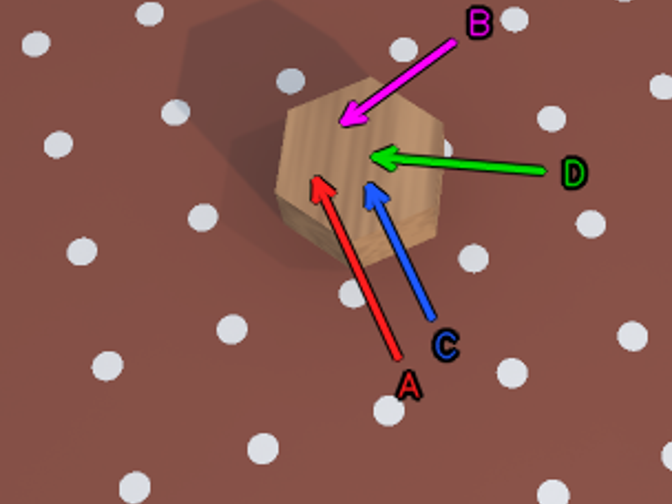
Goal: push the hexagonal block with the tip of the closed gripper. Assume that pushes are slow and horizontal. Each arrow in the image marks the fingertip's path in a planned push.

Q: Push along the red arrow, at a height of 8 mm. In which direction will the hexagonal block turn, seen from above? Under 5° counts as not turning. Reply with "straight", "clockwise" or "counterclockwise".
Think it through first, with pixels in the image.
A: The push goes from [397, 357] to [316, 180].
In the image, it goes mostly up.
The center of mass is at [362, 173].
The push's line passes left of the center of mass.
Pushing up, left of the center of mass, turns it clockwise.
Answer: clockwise
